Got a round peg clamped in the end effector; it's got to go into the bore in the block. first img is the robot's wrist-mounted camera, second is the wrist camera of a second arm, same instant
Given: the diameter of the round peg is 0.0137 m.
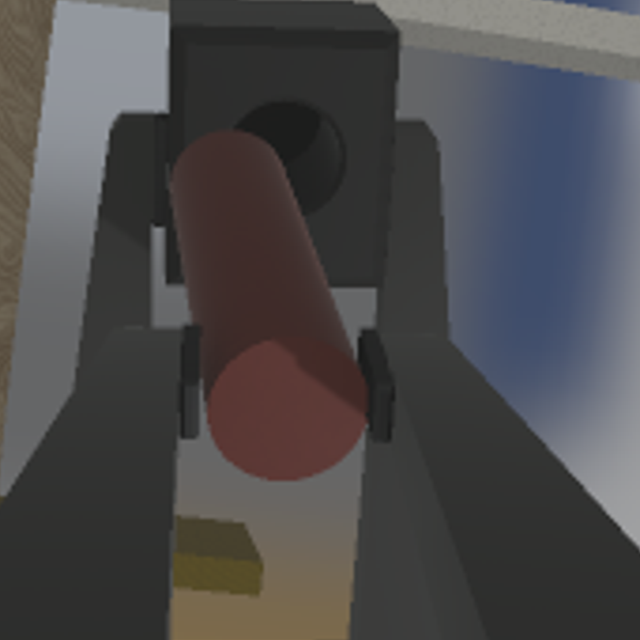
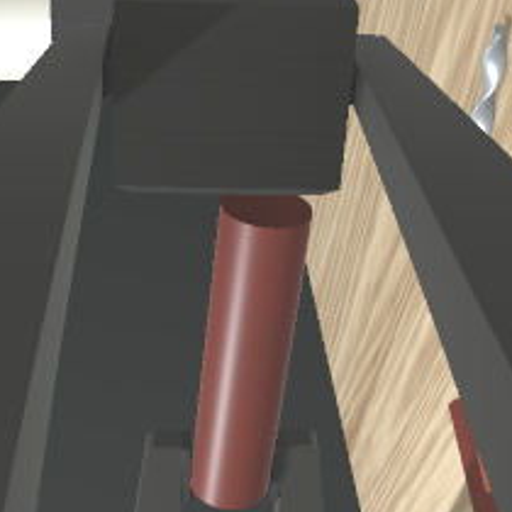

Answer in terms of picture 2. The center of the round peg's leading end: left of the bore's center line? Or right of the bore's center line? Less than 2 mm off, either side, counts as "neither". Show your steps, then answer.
Tip at (266, 206), bore at (220, 139)
Gap along the axis ≈ 10.6 mm
Pushed straight in, it lands at (271, 142)
Its miss has a component of 51.6 px right
Scale that way ≈ 7.06 px/mm
Offset = 51.6 / 7.06 = 7.3 mm
So: right

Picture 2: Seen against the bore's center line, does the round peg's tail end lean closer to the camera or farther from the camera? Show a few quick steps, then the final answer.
Tip at (266, 206)
50 mm back along its center line: (231, 461)
If it were straight, that would be at (245, 448)
The difference has a component of 14.2 px closer to the camera
At about 4.01 px/mm, that's 14.2 / 4.01 = 3.5 mm
Its tail end leans asin(3.5 / 50) = 4° that way, so its tip points farther from the camera
So: closer

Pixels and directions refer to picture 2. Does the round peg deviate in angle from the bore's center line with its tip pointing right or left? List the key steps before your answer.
Tip at (266, 206)
50 mm back along its center line: (231, 461)
If it were straight, that would be at (245, 448)
The difference has a component of 13.3 px left
At about 5.79 px/mm, that's 13.3 / 5.79 = 2.3 mm
Its tail end leans asin(2.3 / 50) = 3° that way, so its tip points right
So: right
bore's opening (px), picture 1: (283, 159)
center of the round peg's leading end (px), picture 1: (228, 185)
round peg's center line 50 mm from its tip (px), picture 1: (280, 381)
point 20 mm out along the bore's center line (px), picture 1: (296, 205)
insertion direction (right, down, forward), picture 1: [-0.07, -0.36, 0.93]
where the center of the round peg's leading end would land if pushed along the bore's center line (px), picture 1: (224, 162)

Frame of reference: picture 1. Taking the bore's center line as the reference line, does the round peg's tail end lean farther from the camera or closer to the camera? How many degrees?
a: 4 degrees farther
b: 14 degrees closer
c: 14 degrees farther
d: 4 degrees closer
a

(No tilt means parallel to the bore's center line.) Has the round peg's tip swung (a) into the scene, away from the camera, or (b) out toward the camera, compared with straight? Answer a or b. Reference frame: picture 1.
b
